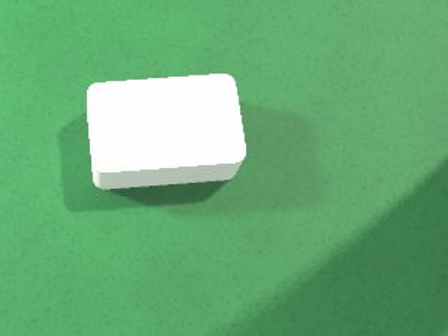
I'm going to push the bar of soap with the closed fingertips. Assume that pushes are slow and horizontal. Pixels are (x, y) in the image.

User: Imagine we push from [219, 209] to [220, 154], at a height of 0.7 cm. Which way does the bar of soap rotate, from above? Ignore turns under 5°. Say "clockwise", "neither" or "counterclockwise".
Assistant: counterclockwise
